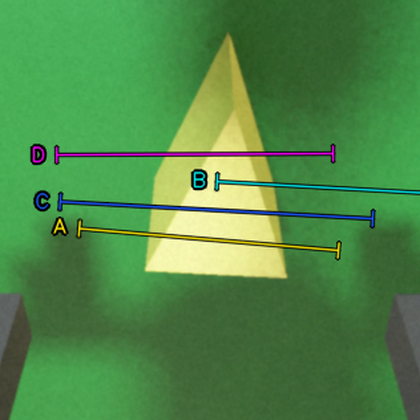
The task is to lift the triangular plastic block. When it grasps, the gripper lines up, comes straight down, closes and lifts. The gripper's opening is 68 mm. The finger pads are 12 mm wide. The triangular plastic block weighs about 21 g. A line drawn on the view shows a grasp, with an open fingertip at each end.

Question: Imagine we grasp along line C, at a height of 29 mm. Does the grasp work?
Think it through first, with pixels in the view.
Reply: Open fingertips: (60, 201) and (372, 218)
Way in: clear.
The fingers overlap it by 6 mm from their tips.
Width at the pads: 25 mm
Once gripped, the pads press on it about 20° from head-on.
Weight: about 21 g
Center of mass: (219, 176), 1 mm horizontally from the middle of where it's gripped
The pads can hold that.
Answer: Yes
